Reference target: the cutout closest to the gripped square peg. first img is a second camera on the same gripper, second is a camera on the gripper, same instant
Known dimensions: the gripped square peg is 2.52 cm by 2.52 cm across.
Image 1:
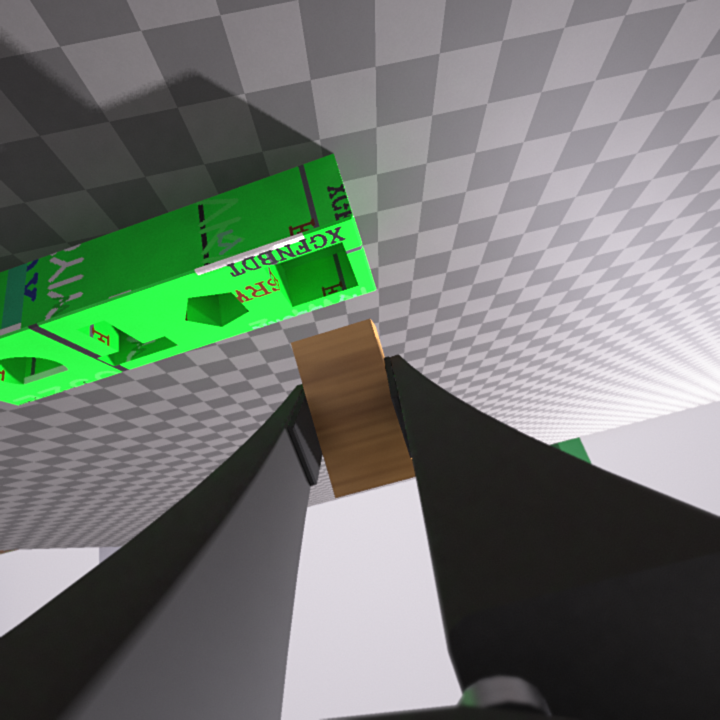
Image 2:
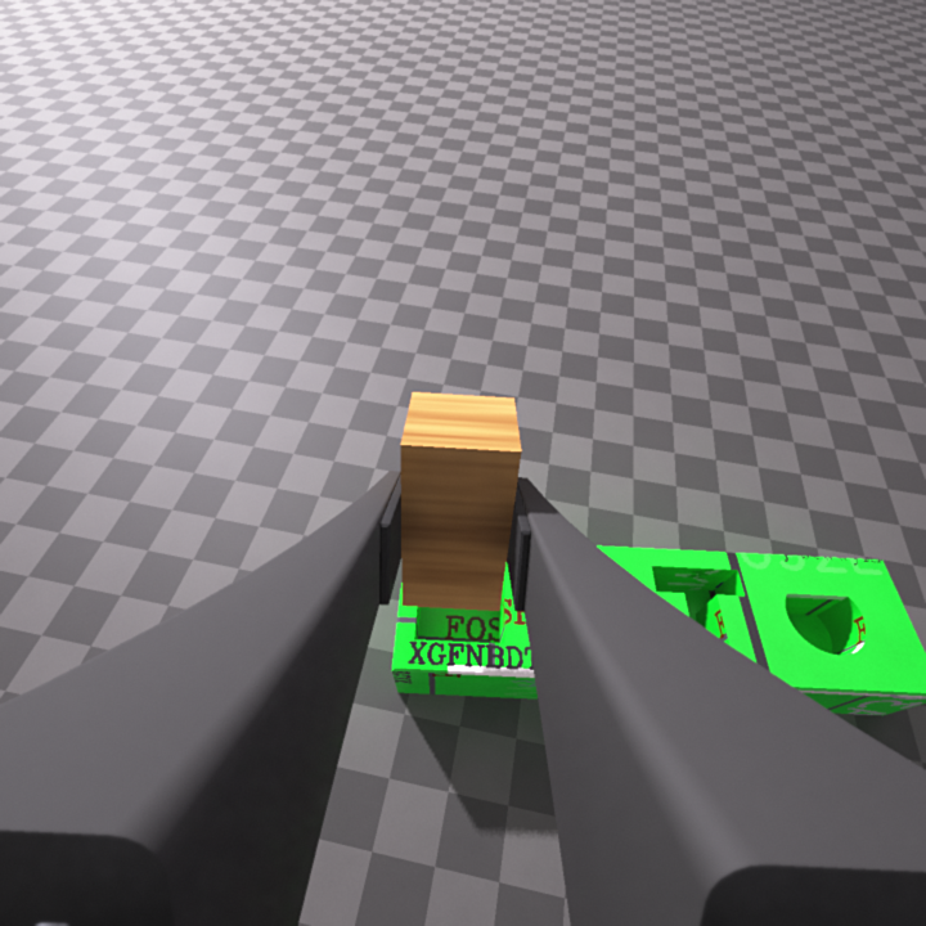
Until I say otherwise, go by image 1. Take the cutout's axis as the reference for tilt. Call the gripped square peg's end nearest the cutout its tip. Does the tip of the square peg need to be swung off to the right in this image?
Yes.
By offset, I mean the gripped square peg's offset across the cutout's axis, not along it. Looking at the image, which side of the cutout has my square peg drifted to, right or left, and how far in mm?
Right, 2.6 mm
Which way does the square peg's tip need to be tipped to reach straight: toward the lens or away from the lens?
Away from the lens, by 21°.
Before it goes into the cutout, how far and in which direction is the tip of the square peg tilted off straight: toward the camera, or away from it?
21° toward the camera
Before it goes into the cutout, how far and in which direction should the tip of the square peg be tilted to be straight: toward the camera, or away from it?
21° away from the camera
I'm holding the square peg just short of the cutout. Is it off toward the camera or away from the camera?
It's off toward the camera.
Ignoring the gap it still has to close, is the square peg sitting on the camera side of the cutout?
Yes
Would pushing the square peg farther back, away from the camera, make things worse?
No
